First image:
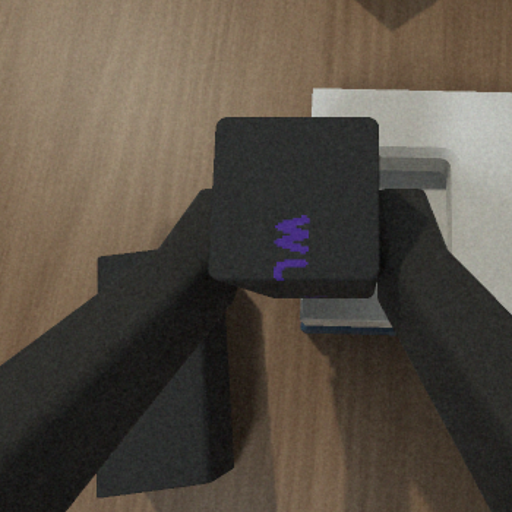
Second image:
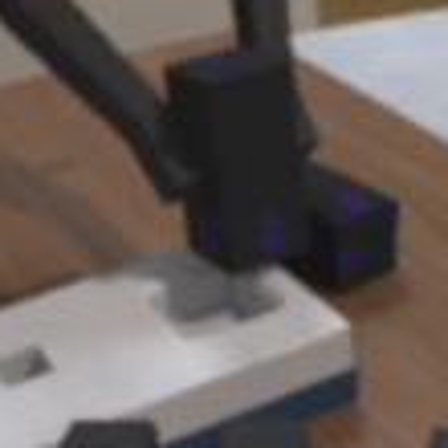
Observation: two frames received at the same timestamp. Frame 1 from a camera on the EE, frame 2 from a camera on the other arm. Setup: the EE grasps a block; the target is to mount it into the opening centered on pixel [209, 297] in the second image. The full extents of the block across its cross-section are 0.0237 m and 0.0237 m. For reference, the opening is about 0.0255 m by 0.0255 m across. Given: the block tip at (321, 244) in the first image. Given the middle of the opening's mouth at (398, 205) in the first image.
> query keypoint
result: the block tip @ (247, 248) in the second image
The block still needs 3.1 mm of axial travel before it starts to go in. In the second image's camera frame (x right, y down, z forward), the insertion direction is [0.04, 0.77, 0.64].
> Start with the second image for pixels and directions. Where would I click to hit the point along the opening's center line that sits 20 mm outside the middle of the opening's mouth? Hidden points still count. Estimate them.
(203, 226)

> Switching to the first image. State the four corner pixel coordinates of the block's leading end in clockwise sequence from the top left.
(270, 193), (374, 193), (374, 298), (266, 298)

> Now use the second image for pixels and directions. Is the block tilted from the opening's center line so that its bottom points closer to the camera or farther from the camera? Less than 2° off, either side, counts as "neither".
closer

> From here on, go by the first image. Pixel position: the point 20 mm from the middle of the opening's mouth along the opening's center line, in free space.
(403, 176)

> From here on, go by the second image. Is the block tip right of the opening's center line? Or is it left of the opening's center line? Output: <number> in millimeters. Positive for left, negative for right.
-10.5

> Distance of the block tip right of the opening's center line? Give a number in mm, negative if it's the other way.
10.5

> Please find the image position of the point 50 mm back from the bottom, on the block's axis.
(225, 63)

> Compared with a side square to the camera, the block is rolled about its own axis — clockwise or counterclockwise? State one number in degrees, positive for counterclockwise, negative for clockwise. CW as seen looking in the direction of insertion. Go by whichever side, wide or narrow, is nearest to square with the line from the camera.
28

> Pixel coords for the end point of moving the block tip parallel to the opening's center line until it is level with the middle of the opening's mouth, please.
(248, 258)

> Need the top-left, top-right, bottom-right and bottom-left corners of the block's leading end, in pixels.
(186, 248), (262, 221), (311, 249), (231, 278)

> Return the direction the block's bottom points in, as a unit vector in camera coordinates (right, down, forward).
[0.09, 0.81, 0.58]

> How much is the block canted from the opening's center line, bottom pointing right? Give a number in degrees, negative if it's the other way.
3

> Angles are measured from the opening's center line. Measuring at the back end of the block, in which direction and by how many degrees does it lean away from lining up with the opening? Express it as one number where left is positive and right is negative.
+3°

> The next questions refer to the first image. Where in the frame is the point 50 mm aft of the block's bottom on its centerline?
(295, 196)

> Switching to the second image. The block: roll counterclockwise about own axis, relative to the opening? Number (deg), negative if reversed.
1

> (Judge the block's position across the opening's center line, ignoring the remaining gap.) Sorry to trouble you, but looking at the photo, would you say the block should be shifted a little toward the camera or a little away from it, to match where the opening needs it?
toward

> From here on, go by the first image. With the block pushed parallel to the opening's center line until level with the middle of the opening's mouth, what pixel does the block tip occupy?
(322, 247)
